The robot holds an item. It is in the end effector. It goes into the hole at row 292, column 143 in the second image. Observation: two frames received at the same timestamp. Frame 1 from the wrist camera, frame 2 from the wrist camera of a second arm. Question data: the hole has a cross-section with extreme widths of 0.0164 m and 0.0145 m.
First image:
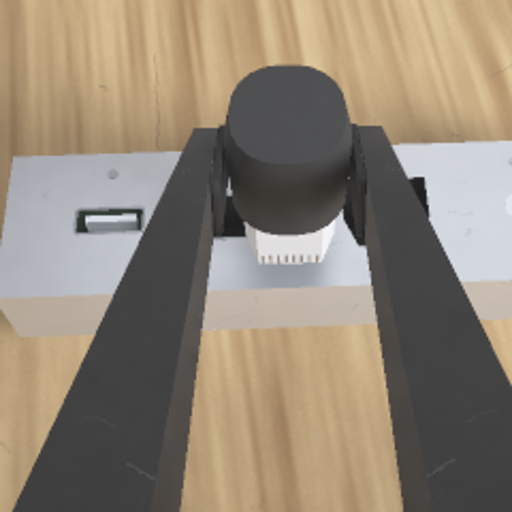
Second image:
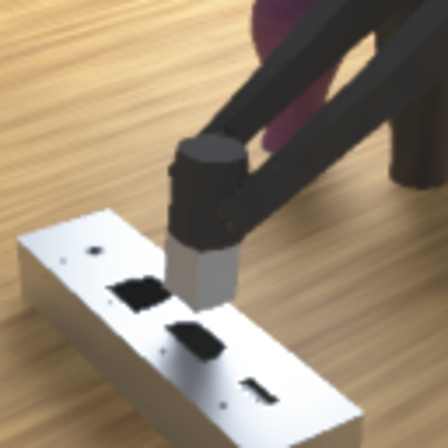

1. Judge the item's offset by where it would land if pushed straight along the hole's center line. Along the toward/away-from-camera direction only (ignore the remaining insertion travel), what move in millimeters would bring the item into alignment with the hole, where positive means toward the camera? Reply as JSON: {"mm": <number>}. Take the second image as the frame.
{"mm": -12.4}
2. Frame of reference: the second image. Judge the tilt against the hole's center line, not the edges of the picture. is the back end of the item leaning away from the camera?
yes
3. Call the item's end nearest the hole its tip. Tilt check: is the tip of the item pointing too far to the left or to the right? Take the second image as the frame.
left
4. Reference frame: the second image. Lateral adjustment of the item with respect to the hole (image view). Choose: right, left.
Left
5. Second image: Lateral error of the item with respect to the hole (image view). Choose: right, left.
Right
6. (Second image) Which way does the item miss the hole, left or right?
right
